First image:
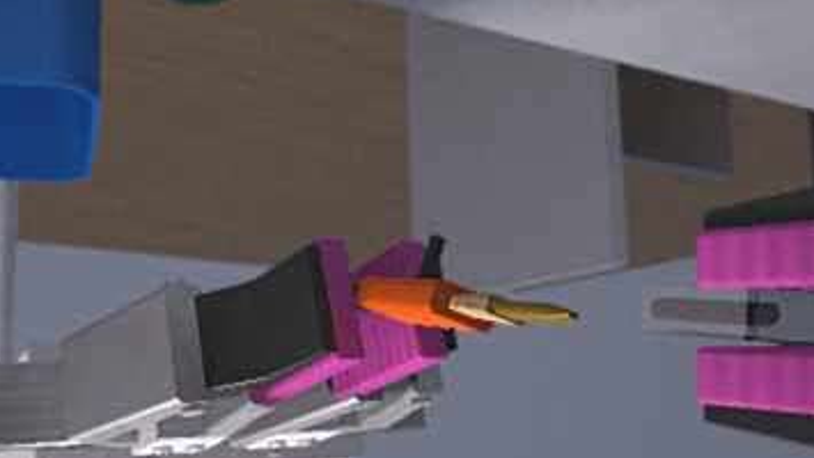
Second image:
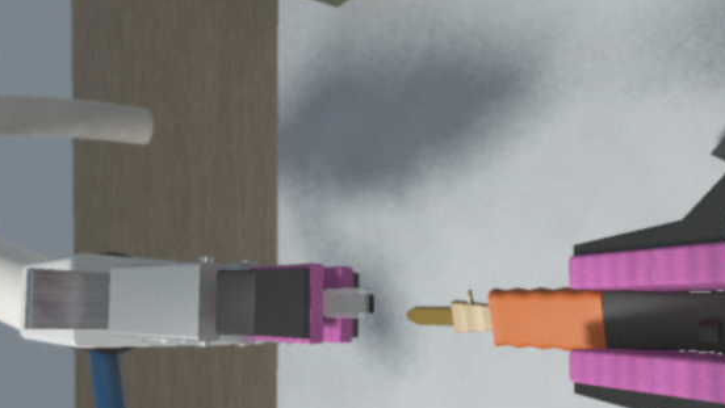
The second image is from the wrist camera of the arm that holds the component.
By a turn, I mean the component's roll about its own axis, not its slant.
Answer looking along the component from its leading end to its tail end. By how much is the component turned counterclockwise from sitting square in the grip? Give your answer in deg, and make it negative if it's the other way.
-17
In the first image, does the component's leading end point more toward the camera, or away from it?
toward
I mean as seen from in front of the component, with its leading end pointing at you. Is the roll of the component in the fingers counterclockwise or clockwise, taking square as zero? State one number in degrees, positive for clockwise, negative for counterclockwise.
17
